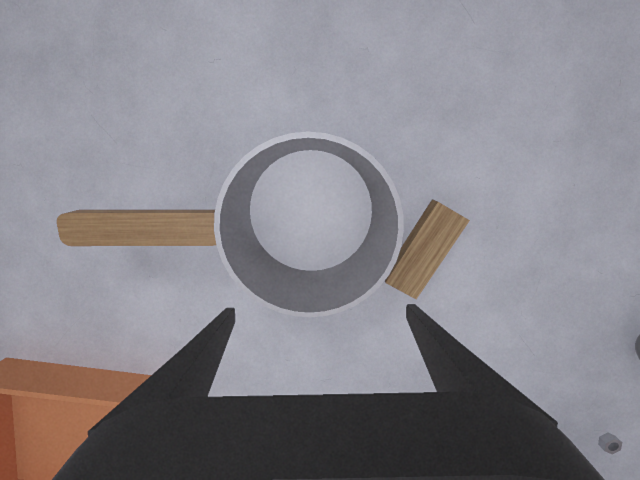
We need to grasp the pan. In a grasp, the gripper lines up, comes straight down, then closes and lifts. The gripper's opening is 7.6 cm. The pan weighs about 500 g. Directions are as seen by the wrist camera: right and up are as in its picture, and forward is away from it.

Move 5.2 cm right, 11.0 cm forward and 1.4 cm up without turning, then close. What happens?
It swings in the fingers, since they grip too far from its center of mass.

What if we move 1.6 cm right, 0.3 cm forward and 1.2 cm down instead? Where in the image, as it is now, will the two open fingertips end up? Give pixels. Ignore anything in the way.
(271, 338) and (438, 335)

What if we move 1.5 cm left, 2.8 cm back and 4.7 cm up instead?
(176, 201) and (384, 197)

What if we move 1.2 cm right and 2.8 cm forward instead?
(271, 303) and (416, 300)

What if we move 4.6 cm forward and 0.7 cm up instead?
(254, 285) and (386, 282)
